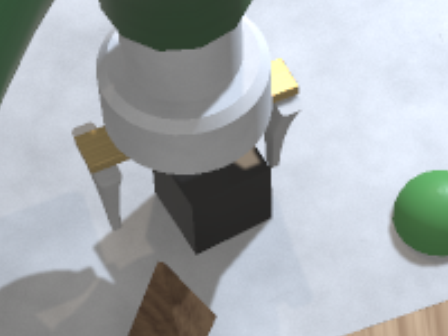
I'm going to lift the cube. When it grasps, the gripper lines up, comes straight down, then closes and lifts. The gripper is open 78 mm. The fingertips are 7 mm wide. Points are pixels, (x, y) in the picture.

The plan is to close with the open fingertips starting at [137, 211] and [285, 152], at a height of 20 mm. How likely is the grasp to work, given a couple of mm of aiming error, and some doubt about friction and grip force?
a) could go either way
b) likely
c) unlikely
b
